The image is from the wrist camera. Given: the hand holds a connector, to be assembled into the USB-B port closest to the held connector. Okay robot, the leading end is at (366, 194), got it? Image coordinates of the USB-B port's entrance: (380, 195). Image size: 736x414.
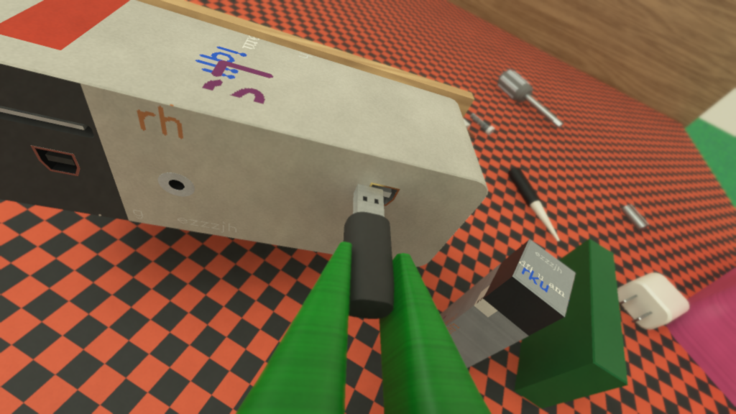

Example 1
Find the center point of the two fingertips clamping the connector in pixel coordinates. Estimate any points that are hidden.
(365, 262)

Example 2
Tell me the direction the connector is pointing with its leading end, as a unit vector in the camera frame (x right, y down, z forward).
[-0.01, -0.75, 0.66]

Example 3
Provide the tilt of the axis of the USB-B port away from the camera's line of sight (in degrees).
47

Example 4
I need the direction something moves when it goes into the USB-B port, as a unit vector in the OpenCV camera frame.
[-0.01, -0.75, 0.66]

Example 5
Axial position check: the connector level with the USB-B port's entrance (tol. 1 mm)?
Yes

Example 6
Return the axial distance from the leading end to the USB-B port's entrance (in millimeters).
0.2

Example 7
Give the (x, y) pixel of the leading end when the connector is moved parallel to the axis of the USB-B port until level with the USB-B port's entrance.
(366, 193)

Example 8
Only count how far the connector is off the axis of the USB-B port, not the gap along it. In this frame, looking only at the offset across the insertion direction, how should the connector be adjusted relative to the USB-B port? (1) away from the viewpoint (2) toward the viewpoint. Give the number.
1

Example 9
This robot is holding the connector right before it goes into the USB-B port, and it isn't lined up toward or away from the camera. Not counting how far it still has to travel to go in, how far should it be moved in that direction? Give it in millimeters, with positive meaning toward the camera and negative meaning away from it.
-0.9 mm

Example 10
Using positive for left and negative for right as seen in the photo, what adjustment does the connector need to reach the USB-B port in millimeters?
-4.5 mm

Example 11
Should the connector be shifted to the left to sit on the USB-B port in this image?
No
